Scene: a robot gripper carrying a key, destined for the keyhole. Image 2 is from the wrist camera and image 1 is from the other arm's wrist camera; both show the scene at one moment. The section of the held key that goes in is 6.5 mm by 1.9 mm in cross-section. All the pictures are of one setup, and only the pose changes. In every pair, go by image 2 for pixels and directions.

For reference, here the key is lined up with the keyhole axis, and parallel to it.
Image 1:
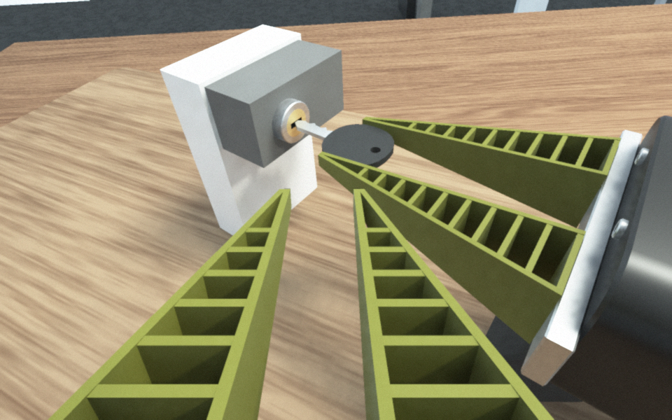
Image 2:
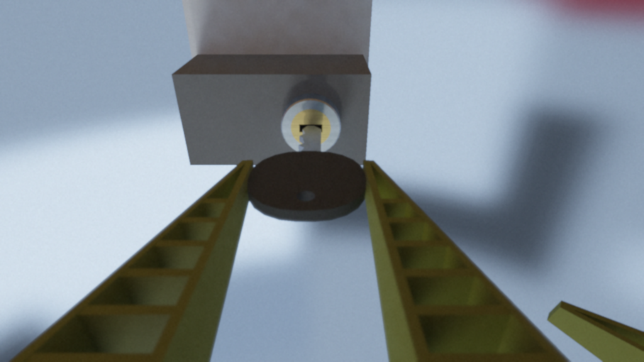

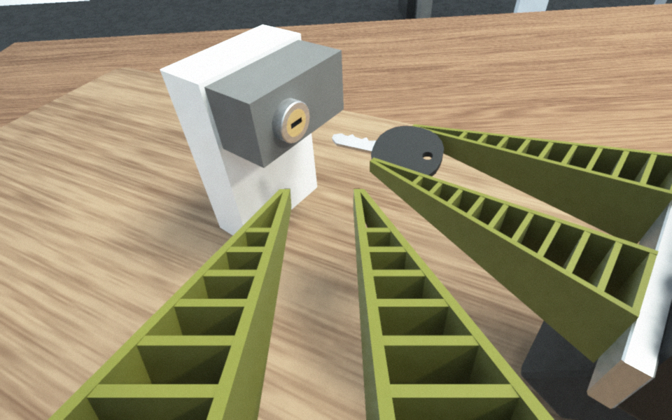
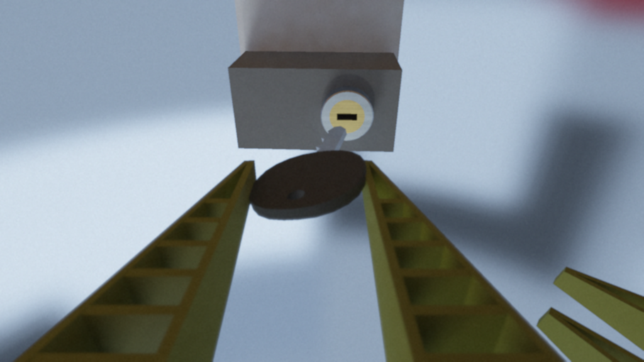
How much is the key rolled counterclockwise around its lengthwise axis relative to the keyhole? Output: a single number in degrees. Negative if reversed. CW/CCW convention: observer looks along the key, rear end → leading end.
14
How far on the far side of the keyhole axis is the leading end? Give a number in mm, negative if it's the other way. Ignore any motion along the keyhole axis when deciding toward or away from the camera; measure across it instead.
-2.9
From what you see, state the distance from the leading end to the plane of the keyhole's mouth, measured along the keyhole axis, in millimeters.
17.9 mm

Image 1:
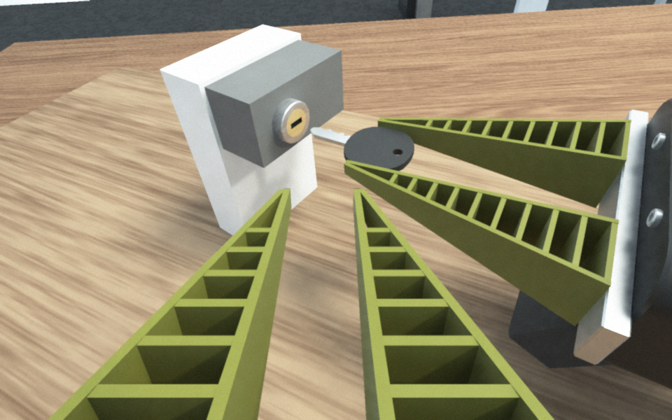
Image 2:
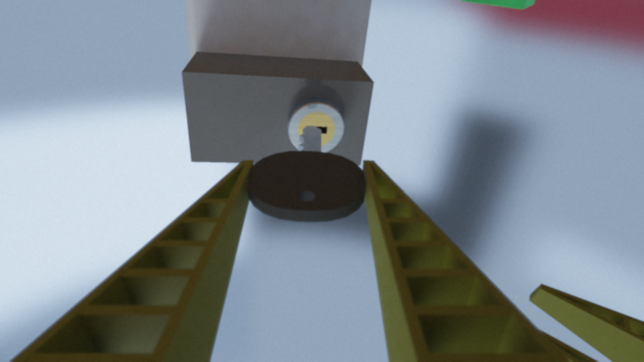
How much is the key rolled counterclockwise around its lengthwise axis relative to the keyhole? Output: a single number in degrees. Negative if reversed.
2
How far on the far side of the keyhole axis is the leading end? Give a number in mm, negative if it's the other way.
-3.7
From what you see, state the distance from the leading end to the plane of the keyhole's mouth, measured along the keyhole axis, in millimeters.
6.2 mm

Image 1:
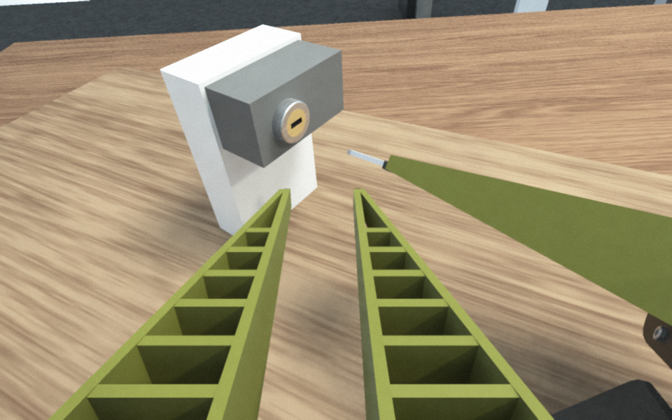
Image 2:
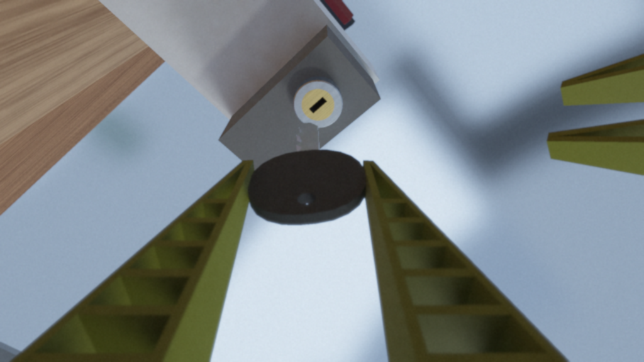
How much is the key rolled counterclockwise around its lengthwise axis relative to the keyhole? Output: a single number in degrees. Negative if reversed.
-37
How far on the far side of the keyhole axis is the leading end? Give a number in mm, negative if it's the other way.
-3.0
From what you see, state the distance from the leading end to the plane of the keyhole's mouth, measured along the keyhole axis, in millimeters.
27.9 mm

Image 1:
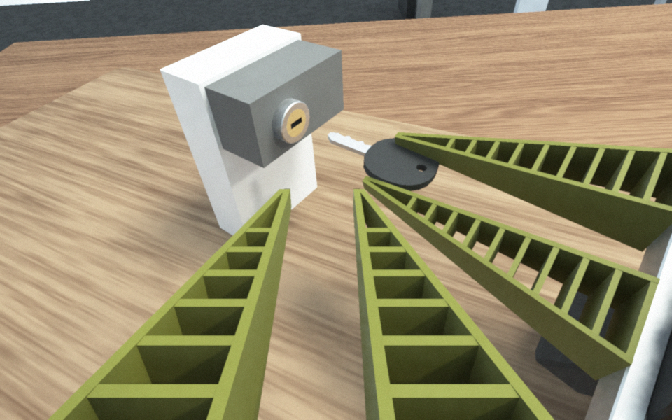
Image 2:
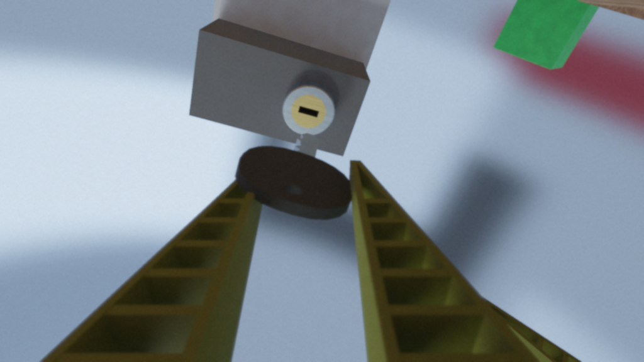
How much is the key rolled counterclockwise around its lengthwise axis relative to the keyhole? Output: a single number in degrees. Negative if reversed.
-1
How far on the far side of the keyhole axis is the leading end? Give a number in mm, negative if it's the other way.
1.1
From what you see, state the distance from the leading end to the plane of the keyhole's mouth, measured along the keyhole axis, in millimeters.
19.0 mm

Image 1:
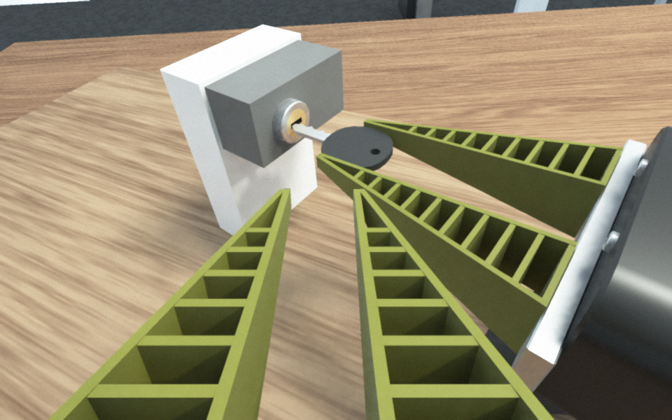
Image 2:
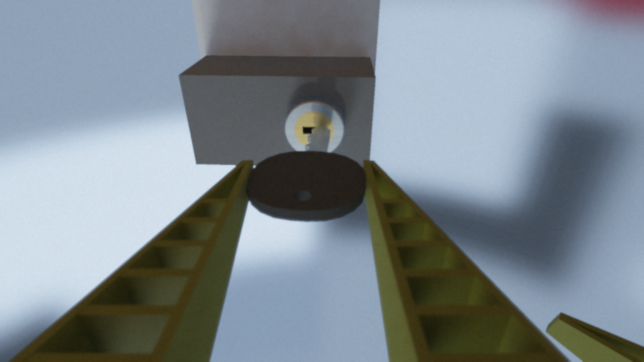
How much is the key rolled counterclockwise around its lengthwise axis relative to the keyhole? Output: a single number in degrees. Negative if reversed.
0
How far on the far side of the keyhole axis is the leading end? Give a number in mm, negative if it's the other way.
-1.0
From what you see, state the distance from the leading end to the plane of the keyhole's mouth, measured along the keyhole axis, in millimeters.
0.2 mm
